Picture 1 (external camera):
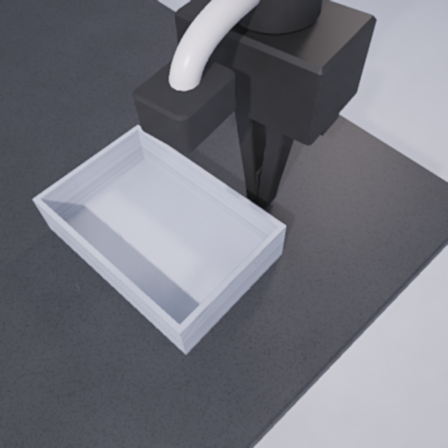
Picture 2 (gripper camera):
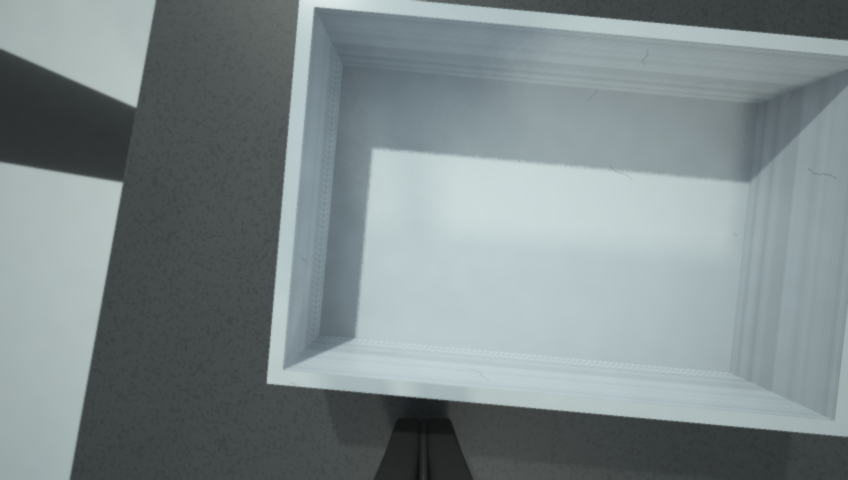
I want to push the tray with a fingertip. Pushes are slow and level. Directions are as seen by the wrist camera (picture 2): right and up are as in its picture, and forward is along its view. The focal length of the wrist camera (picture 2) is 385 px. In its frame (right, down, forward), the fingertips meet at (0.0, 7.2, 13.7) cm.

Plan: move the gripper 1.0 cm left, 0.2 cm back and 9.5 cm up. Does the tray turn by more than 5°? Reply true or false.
true

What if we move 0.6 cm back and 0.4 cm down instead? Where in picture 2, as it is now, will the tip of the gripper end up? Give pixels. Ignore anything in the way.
(423, 461)

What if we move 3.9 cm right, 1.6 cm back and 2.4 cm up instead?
(547, 390)
